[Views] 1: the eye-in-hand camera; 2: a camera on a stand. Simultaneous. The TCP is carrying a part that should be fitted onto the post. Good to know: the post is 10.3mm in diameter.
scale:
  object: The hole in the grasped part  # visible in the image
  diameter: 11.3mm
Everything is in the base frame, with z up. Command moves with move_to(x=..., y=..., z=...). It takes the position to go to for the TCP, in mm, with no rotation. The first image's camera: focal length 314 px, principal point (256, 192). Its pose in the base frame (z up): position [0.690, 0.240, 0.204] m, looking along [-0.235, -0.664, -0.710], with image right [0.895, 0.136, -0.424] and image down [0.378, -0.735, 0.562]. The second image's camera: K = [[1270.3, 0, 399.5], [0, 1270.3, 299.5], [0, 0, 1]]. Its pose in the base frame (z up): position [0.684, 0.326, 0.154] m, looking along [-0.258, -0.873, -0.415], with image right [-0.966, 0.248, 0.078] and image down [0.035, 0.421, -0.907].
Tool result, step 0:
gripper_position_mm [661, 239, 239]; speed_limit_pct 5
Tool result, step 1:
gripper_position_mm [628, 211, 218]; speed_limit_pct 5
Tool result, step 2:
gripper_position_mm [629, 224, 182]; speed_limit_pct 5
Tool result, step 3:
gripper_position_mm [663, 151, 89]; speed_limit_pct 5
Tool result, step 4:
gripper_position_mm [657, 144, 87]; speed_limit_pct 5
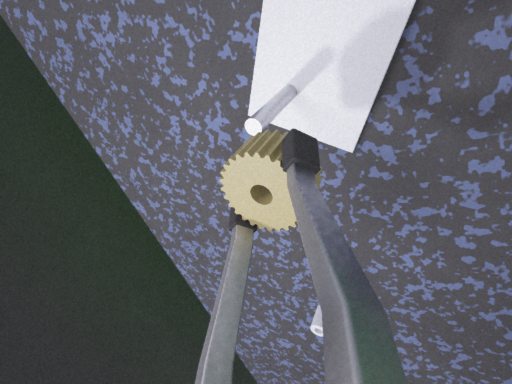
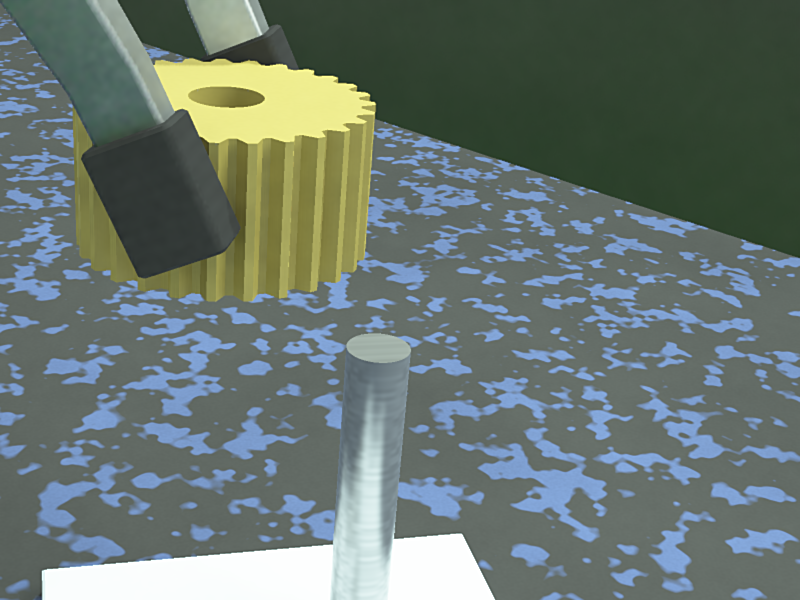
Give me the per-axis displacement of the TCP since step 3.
[-6, -7, -2]

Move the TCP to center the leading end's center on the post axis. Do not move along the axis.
move_to(x=633, y=152, z=87)

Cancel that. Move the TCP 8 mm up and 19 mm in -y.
move_to(x=657, y=125, z=95)
